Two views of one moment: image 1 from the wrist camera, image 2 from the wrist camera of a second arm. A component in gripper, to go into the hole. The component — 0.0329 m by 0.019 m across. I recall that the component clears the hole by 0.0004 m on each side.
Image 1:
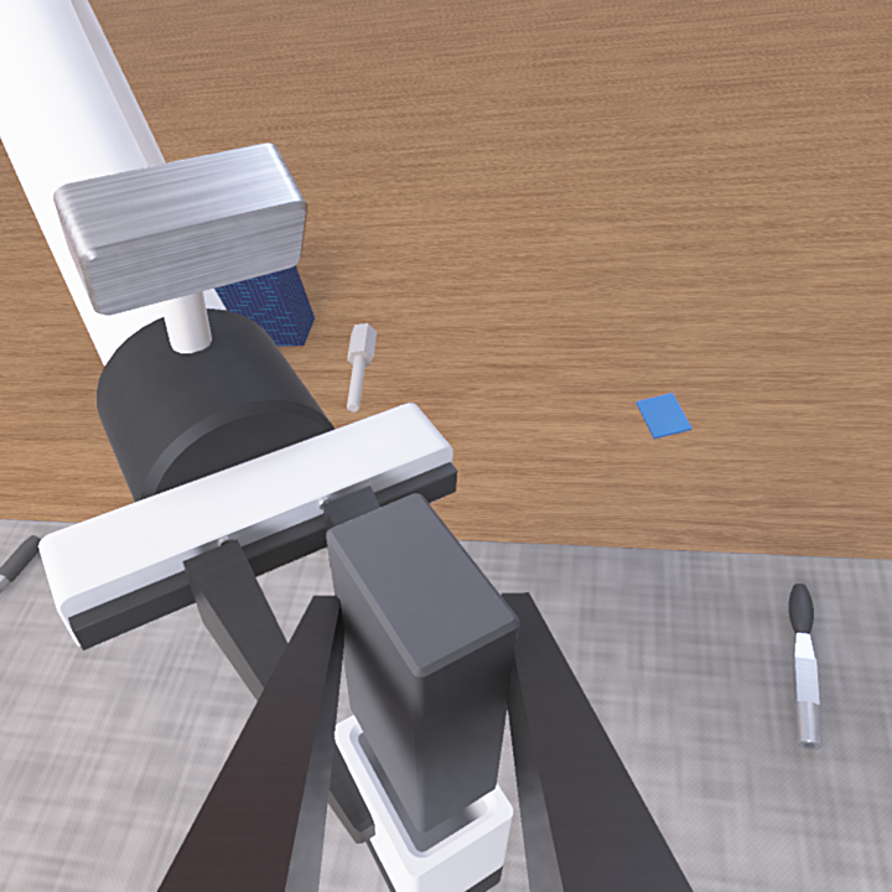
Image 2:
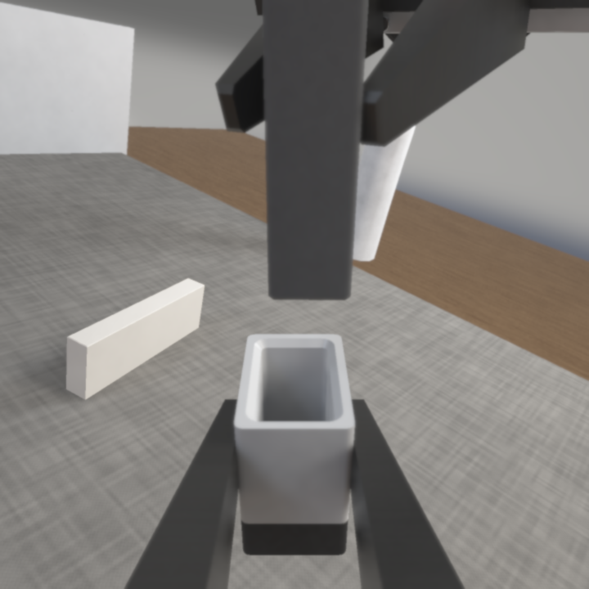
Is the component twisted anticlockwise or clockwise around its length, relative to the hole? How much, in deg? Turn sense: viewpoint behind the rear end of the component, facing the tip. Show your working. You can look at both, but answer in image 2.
Across its tip, its midline runs from (274, 272) to (341, 273)
Matched to the hole, that would run from (274, 272) to (341, 273)
So it's rolled about 0°
Answer: 0°
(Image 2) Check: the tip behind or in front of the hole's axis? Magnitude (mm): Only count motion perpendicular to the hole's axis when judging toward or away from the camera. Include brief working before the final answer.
Image 2: tip at (307, 272), hole at (294, 375)
Image 1: tip at (420, 745), hole at (420, 768)
Let g be the gap along the axis, d the offset away from image 2's camera, and s the offset to the right in image 2
s ≈ 3.4 mm
In image 2 it looks 26.0 mm out along the axis: 0.81 g + 0.58 d - 0.01 s = 26.0
In image 1 it looks 4.6 mm out along the axis: 0.42 g - 0.8 d - 0.43 s = 4.6
Solving: g = 27.3 mm, d = 6.8 mm
Answer: 6.8 mm behind
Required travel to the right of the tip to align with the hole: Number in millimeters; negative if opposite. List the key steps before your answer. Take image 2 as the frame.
Tip at (307, 272), hole at (294, 375)
Gap along the axis ≈ 27.3 mm
Pushed straight in, it lands at (306, 361)
Its miss has a component of 12.2 px to the right
Scale that way ≈ 3.62 px/mm
Offset = 12.2 / 3.62 = 3.4 mm
Answer: -3.4
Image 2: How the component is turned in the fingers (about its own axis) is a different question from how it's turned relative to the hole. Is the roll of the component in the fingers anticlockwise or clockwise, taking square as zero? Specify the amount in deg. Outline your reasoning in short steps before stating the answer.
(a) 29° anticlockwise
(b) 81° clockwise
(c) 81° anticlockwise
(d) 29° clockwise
Across its tip, its midline runs from (274, 272) to (341, 273)
Square in the fingers, that would run from (279, 266) to (338, 279)
So it's rolled about 29° anticlockwise
Answer: a
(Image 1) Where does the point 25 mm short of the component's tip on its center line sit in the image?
(419, 686)
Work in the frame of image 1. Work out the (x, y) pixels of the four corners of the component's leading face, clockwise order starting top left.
(353, 707), (419, 672), (492, 787), (421, 830)
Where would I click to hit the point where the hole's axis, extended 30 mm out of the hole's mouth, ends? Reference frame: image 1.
(419, 707)
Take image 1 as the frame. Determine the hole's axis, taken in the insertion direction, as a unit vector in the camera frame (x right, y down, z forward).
[-0.02, 0.73, 0.68]
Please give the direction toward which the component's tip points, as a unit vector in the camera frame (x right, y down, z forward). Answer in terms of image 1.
[-0.02, 0.73, 0.69]
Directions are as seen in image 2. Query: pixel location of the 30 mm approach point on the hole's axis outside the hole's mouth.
(294, 273)
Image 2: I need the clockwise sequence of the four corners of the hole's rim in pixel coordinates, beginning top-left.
(261, 341), (327, 341), (335, 416), (253, 416)
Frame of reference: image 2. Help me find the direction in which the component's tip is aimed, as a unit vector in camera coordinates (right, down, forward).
[0.00, 0.90, 0.44]
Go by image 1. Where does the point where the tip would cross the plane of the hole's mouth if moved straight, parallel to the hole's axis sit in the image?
(421, 798)
